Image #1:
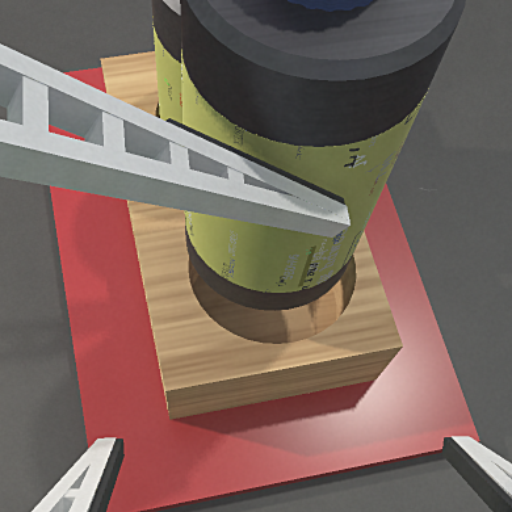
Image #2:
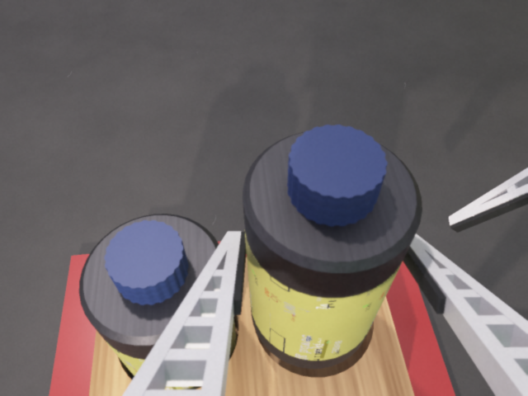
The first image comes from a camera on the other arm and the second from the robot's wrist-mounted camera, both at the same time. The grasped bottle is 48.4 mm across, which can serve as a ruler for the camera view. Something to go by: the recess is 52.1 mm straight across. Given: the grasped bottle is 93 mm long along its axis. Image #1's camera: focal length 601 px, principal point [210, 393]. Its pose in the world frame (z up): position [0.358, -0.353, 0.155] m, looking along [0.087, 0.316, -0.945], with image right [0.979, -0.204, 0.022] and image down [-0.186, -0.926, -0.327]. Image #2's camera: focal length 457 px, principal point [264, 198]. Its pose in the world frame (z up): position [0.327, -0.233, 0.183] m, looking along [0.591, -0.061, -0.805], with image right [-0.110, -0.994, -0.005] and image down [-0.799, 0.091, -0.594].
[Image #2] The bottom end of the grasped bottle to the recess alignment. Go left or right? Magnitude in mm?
Right, 2 mm
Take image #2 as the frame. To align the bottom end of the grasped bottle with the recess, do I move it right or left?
Right
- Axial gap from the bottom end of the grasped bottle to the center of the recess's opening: 11 mm
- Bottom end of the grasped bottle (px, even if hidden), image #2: [309, 310]
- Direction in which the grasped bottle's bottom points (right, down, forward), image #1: [-0.03, 0.33, 0.94]
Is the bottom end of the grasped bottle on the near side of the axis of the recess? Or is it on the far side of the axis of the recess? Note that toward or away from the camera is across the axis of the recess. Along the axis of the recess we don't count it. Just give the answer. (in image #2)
Near side
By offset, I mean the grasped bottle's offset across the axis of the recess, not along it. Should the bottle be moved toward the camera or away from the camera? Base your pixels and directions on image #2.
away from the camera
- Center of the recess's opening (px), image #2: [313, 315]
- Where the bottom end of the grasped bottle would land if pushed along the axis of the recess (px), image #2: [307, 320]
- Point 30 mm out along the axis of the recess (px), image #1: [286, 206]
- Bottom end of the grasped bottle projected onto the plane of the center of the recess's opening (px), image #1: [264, 260]
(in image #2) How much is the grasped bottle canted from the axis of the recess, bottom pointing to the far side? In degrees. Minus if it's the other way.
0
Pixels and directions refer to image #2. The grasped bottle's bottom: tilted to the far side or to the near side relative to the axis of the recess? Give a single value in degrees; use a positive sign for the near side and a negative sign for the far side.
0
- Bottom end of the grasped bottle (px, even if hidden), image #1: [268, 239]
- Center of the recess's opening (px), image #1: [272, 266]
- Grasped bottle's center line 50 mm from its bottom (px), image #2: [321, 248]
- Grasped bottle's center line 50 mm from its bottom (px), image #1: [295, 106]
